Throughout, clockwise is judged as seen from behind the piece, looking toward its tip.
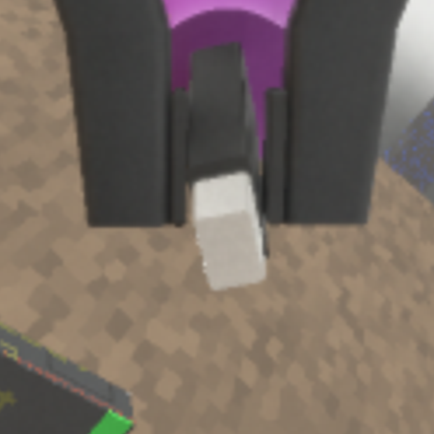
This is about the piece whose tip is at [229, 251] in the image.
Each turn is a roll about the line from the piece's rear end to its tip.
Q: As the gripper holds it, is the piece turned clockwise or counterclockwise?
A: Clockwise
